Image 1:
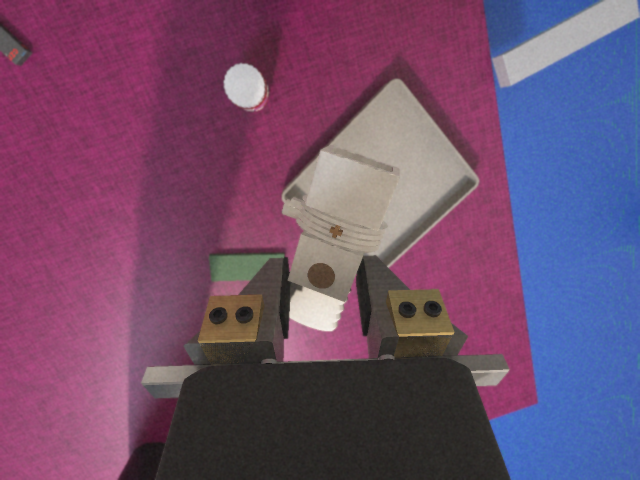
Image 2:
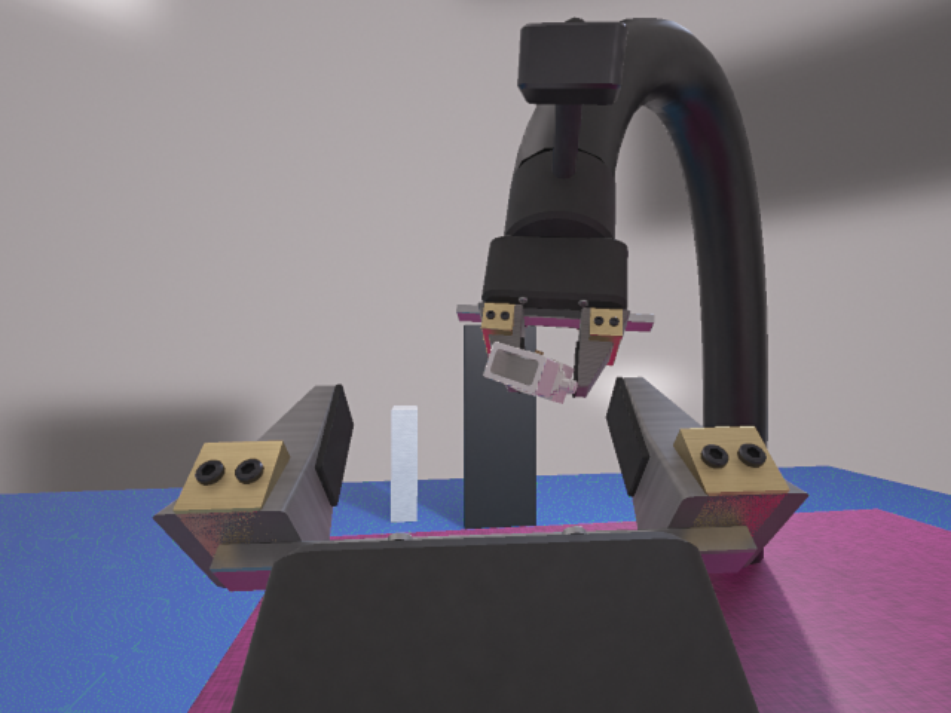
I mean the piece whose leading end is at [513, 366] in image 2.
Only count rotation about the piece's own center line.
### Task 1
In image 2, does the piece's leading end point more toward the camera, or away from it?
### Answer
Toward
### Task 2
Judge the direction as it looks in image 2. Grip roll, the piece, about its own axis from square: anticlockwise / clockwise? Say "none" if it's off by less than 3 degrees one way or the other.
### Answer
Clockwise
